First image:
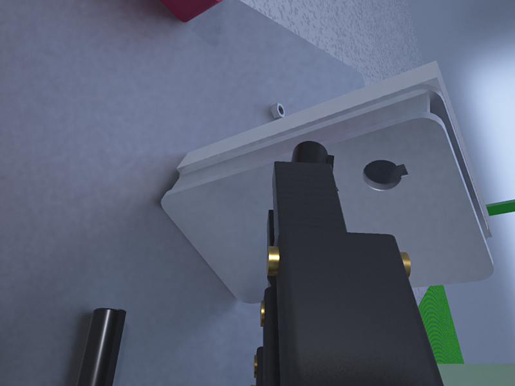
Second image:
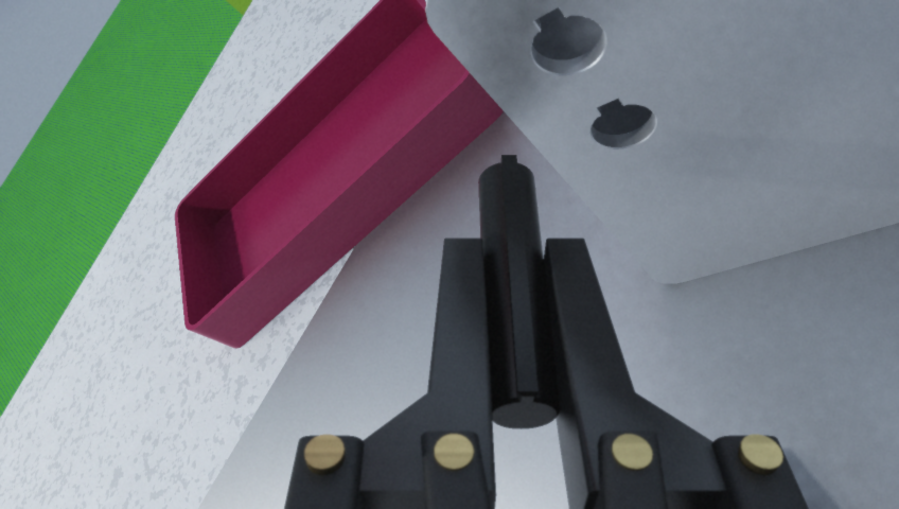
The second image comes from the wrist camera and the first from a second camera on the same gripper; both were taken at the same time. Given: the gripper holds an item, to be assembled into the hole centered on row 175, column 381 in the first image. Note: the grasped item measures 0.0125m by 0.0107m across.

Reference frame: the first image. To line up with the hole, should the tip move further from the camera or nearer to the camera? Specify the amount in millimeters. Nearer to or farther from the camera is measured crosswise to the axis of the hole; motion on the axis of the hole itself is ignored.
9.6 mm further
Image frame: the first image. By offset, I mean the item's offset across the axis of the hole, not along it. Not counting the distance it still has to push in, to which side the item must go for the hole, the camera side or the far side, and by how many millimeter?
To the far side, 9.6 mm.
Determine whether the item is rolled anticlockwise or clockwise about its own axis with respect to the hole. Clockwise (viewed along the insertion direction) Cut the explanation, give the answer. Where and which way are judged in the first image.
Clockwise
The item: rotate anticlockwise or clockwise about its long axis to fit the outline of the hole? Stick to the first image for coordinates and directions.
Anticlockwise
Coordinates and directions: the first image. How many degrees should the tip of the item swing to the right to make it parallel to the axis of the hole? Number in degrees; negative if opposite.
7
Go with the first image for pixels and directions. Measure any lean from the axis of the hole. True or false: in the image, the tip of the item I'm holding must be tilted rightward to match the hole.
True
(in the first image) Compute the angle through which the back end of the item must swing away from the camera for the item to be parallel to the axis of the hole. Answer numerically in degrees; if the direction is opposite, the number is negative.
0
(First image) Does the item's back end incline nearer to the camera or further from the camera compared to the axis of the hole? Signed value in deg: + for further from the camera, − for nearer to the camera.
0
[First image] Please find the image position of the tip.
(310, 154)
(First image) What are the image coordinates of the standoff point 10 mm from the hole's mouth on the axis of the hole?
(379, 195)
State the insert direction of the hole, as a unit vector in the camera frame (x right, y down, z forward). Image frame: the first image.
[0.29, -0.63, 0.72]
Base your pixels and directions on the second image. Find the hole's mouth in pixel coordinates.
(568, 47)
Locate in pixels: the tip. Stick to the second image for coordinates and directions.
(506, 180)
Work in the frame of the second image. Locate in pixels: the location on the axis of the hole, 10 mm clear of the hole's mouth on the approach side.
(574, 90)
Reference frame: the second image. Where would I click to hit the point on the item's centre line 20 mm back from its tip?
(512, 263)
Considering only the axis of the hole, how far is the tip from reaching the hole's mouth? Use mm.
10.0 mm
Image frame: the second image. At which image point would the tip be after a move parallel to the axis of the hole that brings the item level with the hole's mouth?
(504, 139)
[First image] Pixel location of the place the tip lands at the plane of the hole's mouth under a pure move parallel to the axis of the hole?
(316, 136)
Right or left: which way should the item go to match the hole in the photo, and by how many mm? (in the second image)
Right, 13.0 mm
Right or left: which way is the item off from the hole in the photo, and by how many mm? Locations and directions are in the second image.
Left, 13.0 mm
